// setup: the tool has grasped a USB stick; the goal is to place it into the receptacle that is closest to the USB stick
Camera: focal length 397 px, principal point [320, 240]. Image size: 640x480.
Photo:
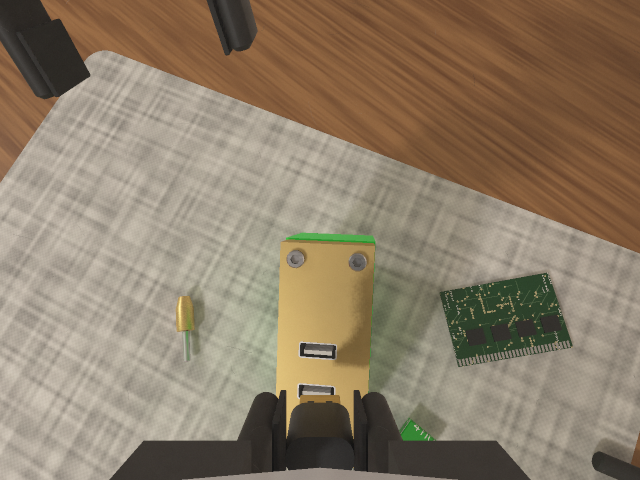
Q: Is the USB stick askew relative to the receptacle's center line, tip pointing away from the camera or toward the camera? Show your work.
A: If it were straight, the USB stick would be seen about 27° from end-on
It's seen about 22° from end-on
Its tail end leans 27 - 22 = 5° toward the camera, so its tip points away from the camera
Answer: away
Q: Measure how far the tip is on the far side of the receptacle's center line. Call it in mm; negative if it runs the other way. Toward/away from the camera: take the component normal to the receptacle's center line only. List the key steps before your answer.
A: Tip at [319, 402], receptacle at [316, 392]
Gap along the axis ≈ 15.1 mm
Pushed straight in, it lands at [324, 381]
Its miss has a component of 12.9 px toward the camera
Scale that way ≈ 2.81 px/mm
Offset = 12.9 / 2.81 = 4.6 mm
Answer: -4.6
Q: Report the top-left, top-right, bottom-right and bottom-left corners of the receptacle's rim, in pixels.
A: [298, 384], [334, 387], [333, 400], [298, 397]
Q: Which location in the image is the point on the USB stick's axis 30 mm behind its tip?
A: [319, 455]
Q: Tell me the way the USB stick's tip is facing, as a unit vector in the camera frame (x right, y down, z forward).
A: [0.00, 0.00, 1.00]
